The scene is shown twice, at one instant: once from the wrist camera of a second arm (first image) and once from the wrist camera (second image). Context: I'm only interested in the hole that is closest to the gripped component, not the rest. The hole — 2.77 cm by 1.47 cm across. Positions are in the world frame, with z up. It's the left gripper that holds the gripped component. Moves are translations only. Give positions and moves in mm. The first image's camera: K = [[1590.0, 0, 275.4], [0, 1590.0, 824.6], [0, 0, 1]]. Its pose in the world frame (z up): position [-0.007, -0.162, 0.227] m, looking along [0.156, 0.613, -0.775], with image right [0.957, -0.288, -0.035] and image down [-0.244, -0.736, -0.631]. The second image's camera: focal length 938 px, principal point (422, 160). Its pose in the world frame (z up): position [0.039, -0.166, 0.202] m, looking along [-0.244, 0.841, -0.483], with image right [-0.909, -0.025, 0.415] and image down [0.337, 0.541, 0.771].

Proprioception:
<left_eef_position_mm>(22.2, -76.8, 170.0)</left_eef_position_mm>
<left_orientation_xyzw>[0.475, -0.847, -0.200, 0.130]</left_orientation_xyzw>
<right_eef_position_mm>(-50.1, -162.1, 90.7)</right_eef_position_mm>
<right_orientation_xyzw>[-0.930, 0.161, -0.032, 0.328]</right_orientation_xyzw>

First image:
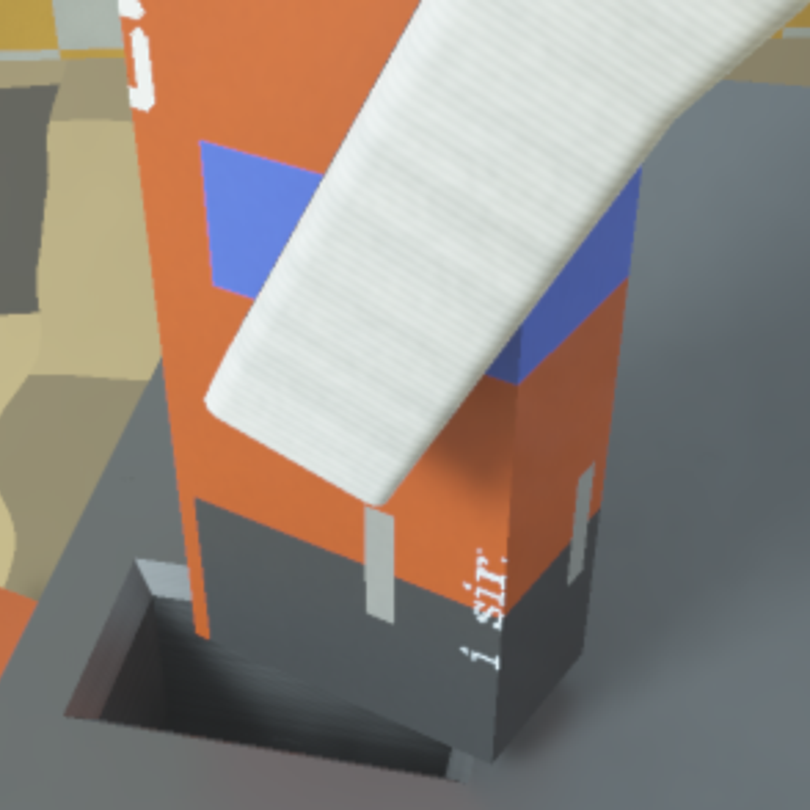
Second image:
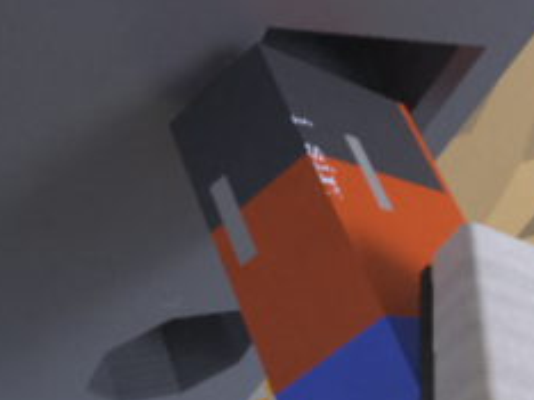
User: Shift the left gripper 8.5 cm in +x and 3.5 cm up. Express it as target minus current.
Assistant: (85.0, 0.0, 35.0)

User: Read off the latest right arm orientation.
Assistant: [-0.930, 0.161, -0.032, 0.328]

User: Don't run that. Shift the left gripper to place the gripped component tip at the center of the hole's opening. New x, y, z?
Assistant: (14.8, -75.0, 169.3)
